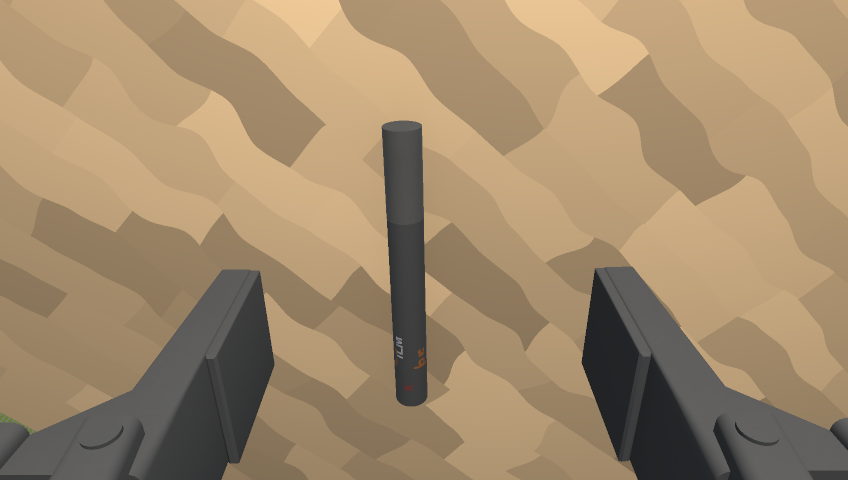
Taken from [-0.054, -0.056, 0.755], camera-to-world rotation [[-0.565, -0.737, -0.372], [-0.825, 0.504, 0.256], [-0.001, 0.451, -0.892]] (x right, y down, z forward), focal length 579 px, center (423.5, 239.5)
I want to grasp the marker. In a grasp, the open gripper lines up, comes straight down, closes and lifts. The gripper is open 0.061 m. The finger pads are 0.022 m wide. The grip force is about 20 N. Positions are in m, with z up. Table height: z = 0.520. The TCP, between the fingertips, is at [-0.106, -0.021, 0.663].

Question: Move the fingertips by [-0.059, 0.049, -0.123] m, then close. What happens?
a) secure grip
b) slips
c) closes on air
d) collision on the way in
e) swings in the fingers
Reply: c

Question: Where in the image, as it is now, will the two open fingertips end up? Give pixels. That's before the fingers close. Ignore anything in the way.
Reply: [340, 302] and [479, 301]

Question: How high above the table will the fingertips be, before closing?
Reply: 0.020 m

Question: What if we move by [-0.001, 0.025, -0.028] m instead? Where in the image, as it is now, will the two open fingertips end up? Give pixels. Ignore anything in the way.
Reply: [219, 302] and [467, 300]

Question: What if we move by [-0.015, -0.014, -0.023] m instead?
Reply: [380, 278] and [646, 276]

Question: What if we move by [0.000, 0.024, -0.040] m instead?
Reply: [235, 275] and [467, 273]

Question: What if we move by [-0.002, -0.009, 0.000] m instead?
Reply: [312, 305] and [636, 302]

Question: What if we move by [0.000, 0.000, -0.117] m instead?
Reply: [344, 138] and [508, 137]

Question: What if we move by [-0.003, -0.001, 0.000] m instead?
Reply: [280, 325] and [597, 323]

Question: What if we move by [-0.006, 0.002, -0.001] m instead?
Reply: [279, 342] and [589, 340]
